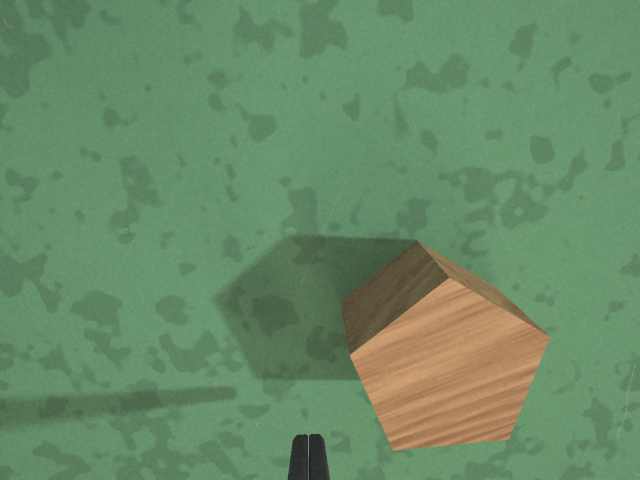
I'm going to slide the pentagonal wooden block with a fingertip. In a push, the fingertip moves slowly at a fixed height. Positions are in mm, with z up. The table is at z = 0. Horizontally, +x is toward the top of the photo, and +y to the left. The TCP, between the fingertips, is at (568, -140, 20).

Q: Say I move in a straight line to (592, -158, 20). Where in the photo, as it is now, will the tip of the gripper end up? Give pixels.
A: (380, 356)

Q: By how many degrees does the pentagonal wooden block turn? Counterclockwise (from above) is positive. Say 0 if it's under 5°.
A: -14

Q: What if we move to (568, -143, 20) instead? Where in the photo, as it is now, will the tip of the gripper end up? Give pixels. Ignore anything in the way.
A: (319, 438)
